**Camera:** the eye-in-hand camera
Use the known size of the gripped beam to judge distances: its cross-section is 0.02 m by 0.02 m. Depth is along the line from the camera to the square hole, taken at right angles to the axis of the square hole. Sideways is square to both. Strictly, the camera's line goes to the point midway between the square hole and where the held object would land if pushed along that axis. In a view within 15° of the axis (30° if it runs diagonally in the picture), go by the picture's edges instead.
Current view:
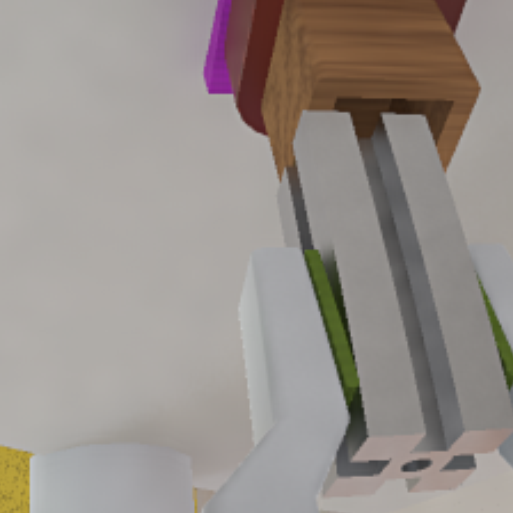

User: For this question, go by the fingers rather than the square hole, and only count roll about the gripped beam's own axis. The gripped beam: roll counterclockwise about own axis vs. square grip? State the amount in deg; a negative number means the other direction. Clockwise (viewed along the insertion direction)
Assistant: 0
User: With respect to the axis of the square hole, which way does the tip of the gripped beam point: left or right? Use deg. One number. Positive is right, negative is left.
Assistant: 3
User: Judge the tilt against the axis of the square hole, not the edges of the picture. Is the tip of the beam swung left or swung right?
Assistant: It's swung right.
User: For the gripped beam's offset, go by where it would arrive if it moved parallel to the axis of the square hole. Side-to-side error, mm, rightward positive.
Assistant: -6 mm
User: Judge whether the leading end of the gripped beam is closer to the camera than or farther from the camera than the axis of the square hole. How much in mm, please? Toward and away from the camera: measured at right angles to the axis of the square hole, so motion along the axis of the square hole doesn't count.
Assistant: 4 mm closer
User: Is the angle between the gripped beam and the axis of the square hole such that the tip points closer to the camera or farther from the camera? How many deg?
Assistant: 2° closer
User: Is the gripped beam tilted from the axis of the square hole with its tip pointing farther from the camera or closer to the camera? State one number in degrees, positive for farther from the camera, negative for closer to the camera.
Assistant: -2
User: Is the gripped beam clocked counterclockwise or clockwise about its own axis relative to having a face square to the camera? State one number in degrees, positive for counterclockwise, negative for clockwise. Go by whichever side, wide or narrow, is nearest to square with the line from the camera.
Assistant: -25
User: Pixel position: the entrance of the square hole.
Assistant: (380, 145)
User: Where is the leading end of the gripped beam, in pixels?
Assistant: (348, 156)
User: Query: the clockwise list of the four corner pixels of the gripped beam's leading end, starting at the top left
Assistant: (302, 110), (424, 115), (388, 197), (276, 195)
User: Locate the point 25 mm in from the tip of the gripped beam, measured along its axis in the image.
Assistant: (380, 288)
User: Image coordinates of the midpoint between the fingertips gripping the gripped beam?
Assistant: (375, 279)
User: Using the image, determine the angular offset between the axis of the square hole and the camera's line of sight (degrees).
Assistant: 49
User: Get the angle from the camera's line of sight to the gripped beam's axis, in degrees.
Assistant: 51
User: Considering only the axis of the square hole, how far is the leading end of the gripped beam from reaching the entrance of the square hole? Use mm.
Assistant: 3 mm
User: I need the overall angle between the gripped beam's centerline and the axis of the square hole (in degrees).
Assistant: 3
